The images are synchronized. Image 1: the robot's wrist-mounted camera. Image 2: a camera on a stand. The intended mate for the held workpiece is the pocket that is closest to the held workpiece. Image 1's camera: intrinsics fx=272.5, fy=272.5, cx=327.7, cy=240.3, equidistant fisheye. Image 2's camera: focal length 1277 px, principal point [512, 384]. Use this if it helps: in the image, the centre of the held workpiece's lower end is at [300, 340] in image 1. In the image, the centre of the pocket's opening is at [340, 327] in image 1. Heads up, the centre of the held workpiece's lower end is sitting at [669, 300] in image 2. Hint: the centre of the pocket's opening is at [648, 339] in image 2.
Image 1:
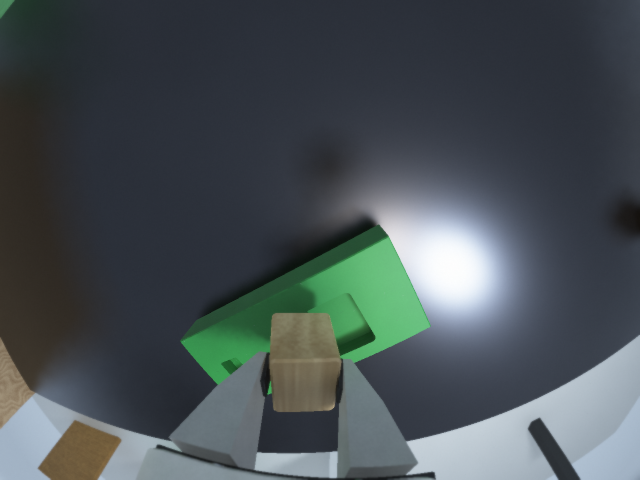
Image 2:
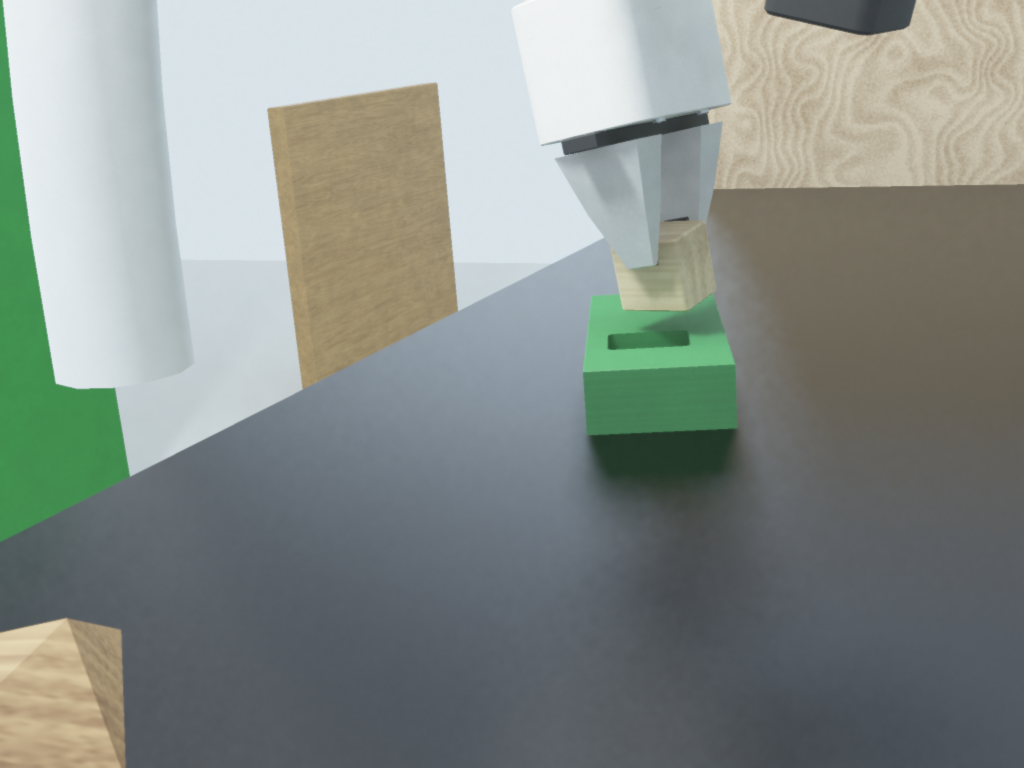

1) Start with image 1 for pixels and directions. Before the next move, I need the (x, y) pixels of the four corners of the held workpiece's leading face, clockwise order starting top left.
[274, 313], [327, 313], [323, 362], [276, 362]
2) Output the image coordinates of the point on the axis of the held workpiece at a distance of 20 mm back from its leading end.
[303, 369]
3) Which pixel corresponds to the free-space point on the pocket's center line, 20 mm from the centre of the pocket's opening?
[341, 351]
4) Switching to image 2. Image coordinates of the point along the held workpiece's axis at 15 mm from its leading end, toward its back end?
[663, 267]
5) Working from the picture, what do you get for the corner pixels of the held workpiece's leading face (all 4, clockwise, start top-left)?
[624, 310], [653, 290], [716, 290], [687, 311]
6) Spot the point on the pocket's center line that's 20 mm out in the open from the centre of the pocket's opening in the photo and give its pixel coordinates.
[646, 292]
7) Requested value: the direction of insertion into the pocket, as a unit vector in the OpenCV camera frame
[0.08, 0.96, 0.27]
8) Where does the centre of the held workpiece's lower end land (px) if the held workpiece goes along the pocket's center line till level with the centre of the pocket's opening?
[671, 328]
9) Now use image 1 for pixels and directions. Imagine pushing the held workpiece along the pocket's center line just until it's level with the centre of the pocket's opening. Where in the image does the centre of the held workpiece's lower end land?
[302, 326]
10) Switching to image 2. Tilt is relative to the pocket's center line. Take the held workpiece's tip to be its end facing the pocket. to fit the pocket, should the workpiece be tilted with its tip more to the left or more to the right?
left
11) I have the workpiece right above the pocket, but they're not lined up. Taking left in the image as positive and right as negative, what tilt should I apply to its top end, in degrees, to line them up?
-8°
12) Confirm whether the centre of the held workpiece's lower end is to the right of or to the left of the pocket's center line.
Right
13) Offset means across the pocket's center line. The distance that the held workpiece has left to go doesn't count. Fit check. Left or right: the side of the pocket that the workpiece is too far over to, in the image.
Right
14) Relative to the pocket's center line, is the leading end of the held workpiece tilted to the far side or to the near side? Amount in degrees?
5 degrees to the far side
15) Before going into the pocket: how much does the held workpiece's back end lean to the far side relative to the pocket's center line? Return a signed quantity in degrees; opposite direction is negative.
-5
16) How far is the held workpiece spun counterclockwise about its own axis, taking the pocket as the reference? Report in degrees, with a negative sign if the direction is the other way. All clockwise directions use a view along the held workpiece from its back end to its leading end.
-33
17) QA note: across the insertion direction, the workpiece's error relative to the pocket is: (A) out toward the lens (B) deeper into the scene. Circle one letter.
B
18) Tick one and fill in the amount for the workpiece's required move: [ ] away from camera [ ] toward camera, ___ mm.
Toward camera, 17.1 mm
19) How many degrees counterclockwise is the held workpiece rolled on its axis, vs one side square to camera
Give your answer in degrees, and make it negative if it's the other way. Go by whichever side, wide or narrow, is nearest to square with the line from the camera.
-34
